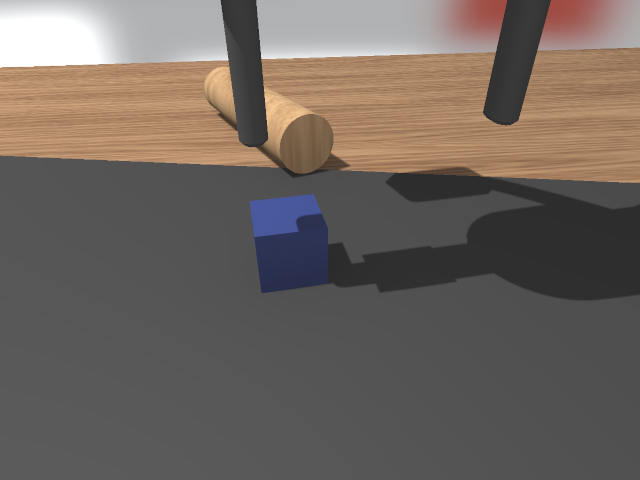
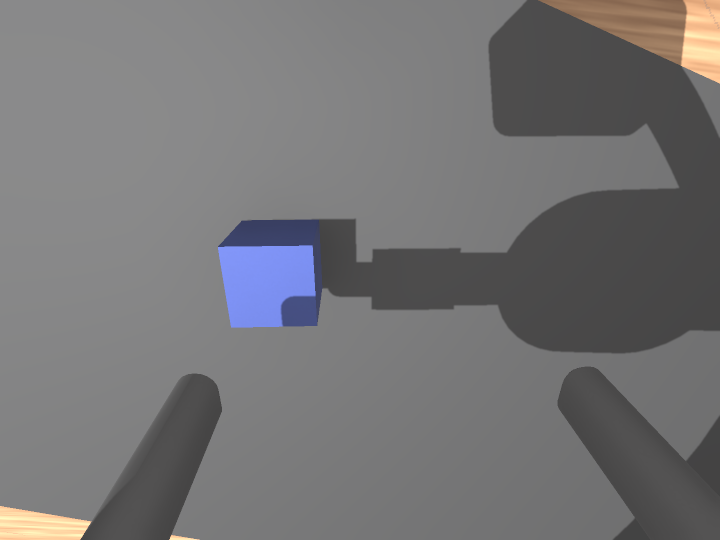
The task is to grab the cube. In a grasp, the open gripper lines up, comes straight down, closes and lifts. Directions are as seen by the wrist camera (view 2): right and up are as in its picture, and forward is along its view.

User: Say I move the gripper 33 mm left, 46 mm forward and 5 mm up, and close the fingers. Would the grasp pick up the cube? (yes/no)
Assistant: no

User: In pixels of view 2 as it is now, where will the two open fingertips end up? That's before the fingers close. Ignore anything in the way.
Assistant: (176, 336) and (399, 333)
